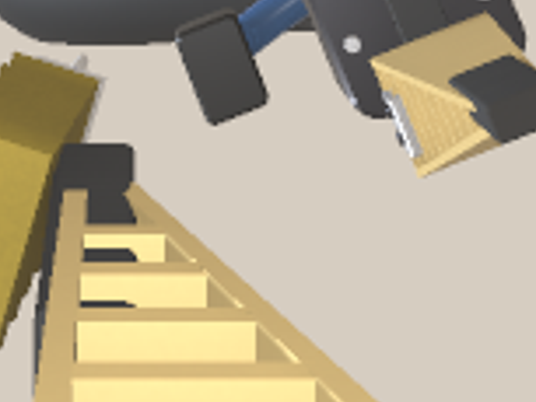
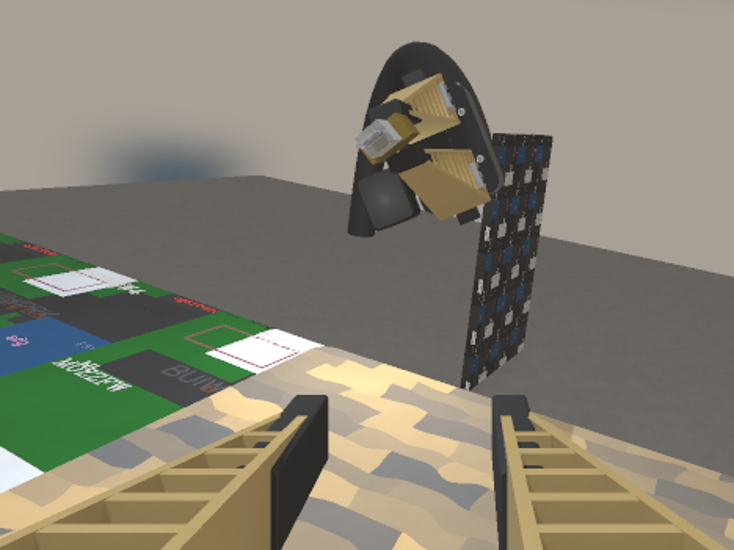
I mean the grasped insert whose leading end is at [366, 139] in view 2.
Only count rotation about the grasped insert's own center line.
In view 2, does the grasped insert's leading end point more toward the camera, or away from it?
Toward
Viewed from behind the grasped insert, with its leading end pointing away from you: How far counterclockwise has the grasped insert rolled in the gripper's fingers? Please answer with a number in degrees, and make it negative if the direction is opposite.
-17
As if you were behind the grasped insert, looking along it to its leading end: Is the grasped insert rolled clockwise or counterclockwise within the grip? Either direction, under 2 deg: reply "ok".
Clockwise
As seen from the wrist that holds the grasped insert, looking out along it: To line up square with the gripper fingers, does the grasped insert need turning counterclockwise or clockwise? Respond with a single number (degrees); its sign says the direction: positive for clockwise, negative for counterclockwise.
-17
